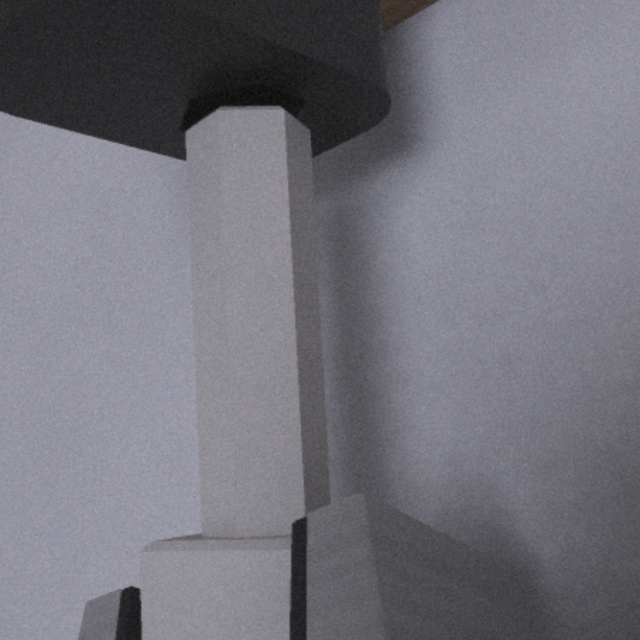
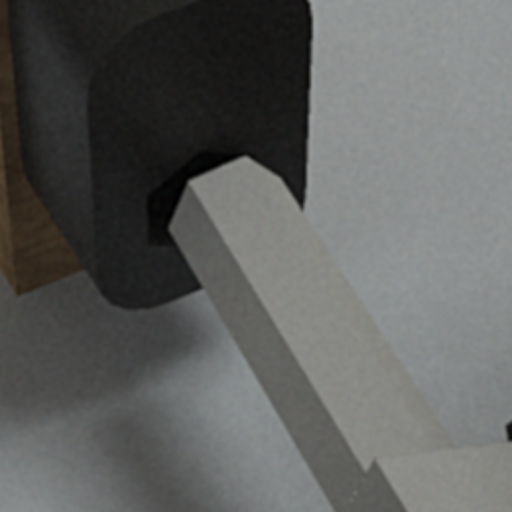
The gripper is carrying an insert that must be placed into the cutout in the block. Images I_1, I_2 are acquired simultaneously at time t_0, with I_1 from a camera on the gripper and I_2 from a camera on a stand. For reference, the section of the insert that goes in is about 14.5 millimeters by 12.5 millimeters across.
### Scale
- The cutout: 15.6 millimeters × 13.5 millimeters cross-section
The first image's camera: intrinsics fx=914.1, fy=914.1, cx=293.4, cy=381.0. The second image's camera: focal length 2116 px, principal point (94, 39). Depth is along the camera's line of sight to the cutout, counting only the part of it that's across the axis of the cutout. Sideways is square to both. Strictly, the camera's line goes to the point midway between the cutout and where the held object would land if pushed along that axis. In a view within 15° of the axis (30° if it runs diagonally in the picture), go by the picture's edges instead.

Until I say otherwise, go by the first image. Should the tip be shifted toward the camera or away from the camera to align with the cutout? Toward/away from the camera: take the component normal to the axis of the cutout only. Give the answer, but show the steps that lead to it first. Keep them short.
The first image: tip at (248, 125), cutout at (243, 117)
The second image: tip at (222, 199), cutout at (201, 199)
Let g be the gap along the axis, d the offset away from the first image's camera, and s the offset to the right in the first image
s ≈ 0.4 mm
In the first image it looks 1.0 mm out along the axis: 0.91 g + 0.42 d = 1.0
In the second image it looks 2.0 mm across the axis (right is positive): -0.94 d + 0.35 s = 2.0
Solving: g = 2.0 mm, d = -2.0 mm
So: Away
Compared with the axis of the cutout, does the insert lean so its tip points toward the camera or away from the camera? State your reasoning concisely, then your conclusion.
If it were straight, the insert would be seen about 65° from end-on
It's seen about 69° from end-on
Its back end leans 69 - 65 = 4° away from the camera, so its tip points toward the camera
So: Toward
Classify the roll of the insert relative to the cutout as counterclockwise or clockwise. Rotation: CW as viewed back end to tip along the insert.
Clockwise
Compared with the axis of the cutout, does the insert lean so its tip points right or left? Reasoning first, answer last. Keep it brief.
Tip at (248, 125)
50 mm back along its center line: (269, 563)
If it were straight, that would be at (289, 563)
The difference has a component of 20.9 px left
At about 9.19 px/mm, that's 20.9 / 9.19 = 2.3 mm
Its back end leans asin(2.3 / 50) = 3° that way, so its tip points right
So: Right
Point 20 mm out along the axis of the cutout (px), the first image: (259, 280)
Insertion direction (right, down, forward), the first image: [-0.10, -0.98, 0.15]
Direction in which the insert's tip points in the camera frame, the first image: [-0.05, -0.99, 0.10]
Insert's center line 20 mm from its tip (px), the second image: (298, 322)
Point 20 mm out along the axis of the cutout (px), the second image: (286, 316)
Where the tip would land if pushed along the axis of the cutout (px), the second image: (214, 188)
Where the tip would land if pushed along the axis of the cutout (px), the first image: (246, 109)
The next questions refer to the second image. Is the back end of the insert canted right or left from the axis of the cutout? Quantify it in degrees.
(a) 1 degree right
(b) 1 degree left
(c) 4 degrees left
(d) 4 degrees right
c
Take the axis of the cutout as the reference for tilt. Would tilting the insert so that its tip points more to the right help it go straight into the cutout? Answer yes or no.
no
